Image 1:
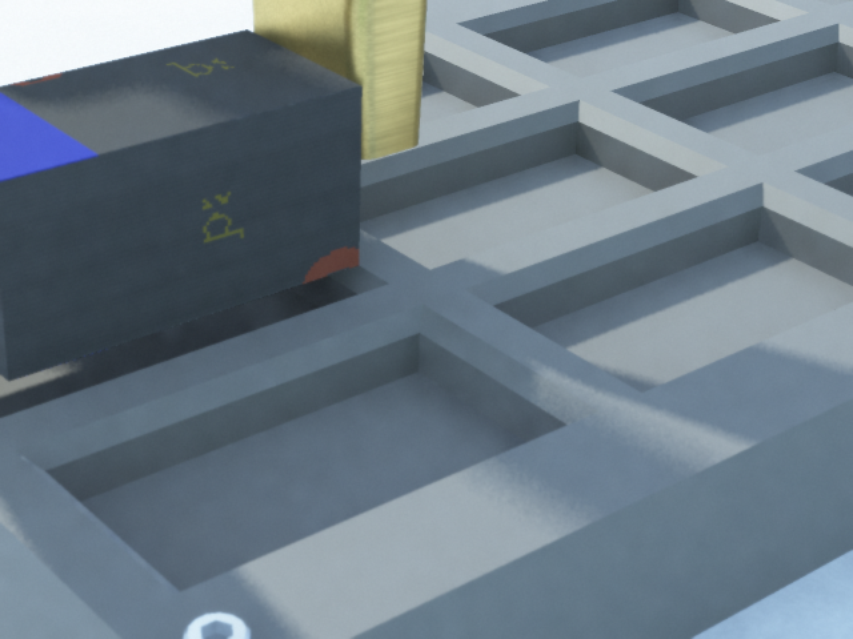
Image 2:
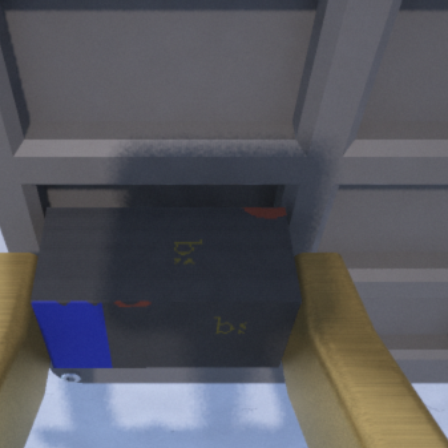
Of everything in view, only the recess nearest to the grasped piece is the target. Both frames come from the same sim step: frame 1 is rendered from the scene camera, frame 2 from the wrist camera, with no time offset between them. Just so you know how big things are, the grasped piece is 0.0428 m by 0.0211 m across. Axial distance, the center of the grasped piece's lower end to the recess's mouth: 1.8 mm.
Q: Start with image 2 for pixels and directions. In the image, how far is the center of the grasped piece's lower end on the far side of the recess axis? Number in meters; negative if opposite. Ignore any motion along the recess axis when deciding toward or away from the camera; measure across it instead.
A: 0.001

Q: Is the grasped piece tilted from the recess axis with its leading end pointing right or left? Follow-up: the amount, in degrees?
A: 0°
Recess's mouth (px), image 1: [131, 297]
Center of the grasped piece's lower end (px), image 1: [140, 282]
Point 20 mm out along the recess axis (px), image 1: [122, 125]
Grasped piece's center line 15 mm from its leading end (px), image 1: [135, 153]
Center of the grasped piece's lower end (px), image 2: [165, 246]
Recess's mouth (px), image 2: [161, 238]
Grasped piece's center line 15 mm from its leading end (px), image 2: [166, 309]
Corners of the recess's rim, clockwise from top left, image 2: [34, 192], [286, 192], [266, 276], [56, 276]
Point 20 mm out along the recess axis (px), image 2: [160, 321]
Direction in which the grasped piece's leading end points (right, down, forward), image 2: [0.00, -0.82, 0.57]
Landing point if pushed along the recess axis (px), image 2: [165, 240]
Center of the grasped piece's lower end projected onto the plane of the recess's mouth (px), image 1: [141, 297]
